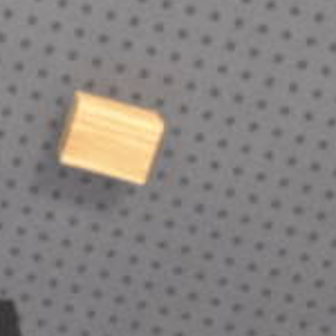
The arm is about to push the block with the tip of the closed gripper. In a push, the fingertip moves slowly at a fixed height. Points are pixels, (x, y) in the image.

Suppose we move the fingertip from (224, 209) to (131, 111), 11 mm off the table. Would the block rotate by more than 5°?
Yes
